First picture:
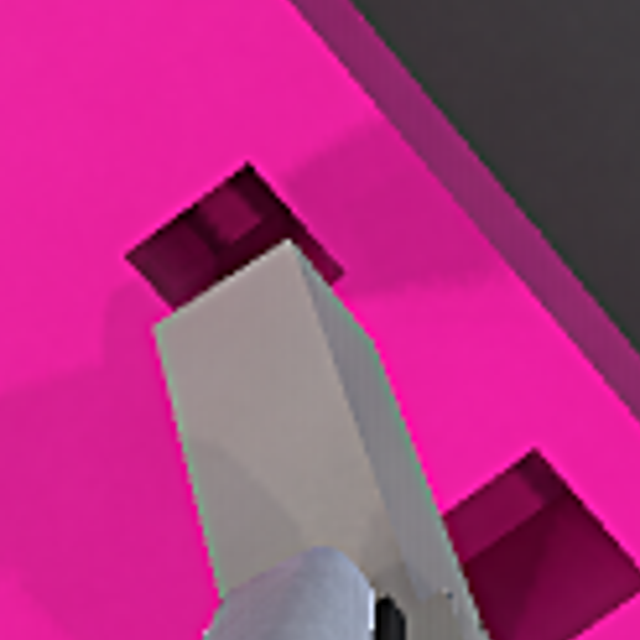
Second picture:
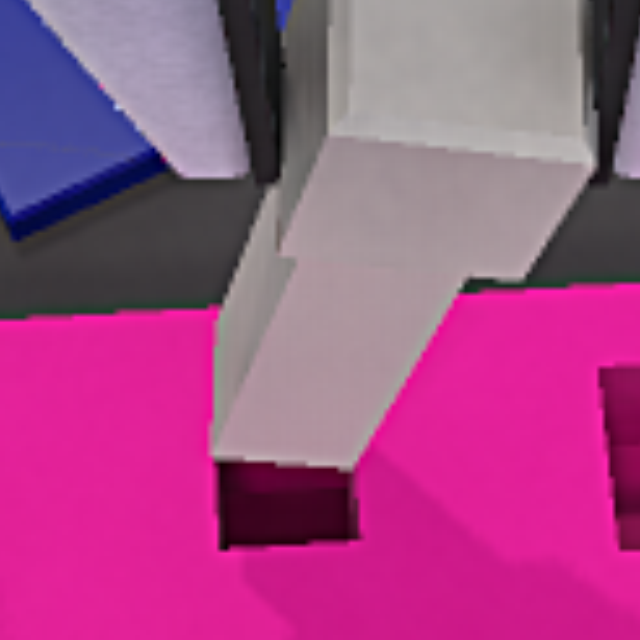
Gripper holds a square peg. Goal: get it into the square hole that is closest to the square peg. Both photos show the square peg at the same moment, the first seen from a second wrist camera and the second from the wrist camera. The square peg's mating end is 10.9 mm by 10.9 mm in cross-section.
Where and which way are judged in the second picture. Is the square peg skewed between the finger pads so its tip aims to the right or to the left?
left
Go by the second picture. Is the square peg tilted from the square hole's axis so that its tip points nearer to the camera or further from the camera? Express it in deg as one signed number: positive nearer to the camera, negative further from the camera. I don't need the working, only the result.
+1
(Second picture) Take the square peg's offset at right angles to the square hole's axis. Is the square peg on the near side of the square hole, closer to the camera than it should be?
No
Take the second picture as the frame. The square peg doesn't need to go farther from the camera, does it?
No, it doesn't.
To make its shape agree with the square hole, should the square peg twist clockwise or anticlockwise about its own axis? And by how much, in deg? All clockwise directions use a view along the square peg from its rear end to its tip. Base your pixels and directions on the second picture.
5° anticlockwise
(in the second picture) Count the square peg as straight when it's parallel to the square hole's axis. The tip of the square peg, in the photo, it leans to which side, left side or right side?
left
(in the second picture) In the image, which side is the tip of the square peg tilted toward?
Left
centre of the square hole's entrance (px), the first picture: [235, 265]
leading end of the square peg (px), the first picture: [265, 334]
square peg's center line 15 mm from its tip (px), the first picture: [308, 470]
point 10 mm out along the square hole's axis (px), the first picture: [241, 325]
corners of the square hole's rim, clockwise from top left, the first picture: [123, 255], [248, 161], [346, 274], [223, 364]
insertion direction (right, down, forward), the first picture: [-0.14, -0.38, 0.91]
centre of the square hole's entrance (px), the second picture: [285, 478]
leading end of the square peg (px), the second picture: [283, 396]
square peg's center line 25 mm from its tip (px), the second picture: [352, 255]
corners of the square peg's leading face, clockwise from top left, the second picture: [215, 324], [353, 337], [352, 469], [210, 457]
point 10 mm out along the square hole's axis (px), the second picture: [284, 435]
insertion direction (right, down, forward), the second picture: [-0.05, 0.38, 0.92]
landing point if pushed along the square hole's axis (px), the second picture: [285, 457]
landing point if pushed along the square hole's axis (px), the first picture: [255, 251]
